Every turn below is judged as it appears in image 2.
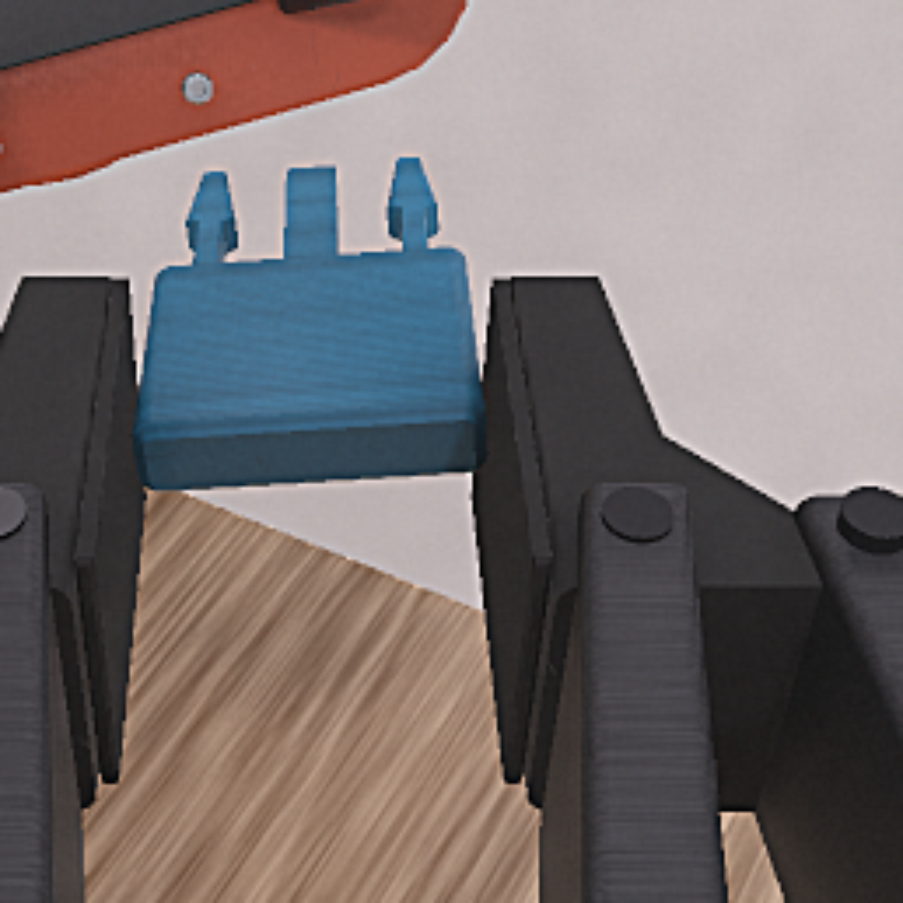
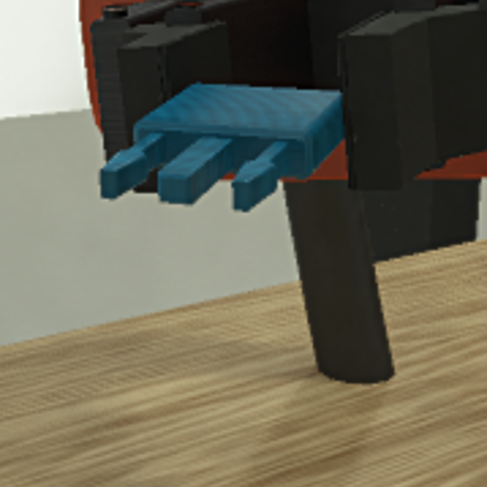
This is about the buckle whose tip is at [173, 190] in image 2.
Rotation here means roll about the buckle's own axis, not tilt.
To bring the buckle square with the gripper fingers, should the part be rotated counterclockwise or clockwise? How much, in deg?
5° counterclockwise
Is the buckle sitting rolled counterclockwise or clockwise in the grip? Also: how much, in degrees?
5° clockwise
